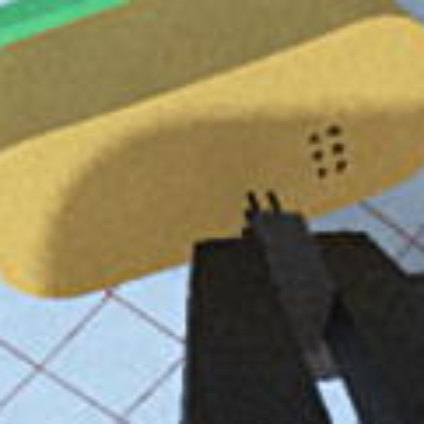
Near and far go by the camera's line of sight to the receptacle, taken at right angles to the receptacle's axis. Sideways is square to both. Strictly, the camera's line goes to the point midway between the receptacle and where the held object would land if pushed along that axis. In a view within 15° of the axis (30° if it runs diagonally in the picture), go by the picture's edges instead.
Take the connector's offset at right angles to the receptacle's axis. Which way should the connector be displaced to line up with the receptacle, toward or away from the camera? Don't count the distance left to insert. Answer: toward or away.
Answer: toward

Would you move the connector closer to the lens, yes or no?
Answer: Yes

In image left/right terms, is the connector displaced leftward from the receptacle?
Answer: Yes

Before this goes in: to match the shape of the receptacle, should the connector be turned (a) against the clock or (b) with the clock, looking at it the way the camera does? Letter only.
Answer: a

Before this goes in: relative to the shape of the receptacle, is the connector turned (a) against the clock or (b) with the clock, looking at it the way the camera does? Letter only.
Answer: b
